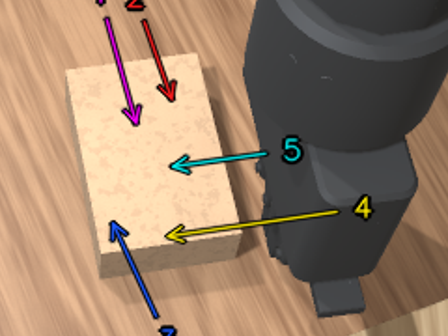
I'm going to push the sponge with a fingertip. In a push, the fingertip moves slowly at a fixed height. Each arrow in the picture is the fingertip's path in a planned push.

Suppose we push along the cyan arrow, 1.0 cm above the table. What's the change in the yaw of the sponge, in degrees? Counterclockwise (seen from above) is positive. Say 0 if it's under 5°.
0
